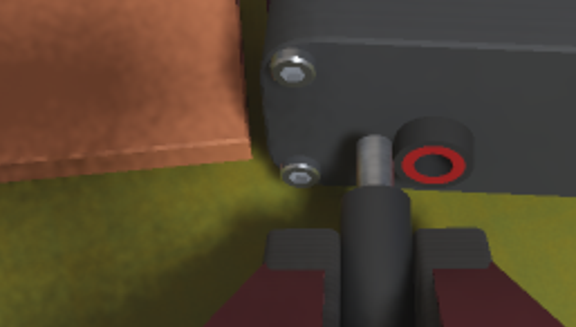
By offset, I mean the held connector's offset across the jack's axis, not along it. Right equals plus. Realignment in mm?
9.4 mm

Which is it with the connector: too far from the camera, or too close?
Too close to the camera, 7.4 mm.

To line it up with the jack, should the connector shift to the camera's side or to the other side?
the other side

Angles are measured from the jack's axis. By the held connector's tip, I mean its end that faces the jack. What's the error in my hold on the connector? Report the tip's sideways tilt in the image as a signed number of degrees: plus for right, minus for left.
-4°

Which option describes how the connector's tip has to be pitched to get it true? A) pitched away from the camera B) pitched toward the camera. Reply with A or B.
A
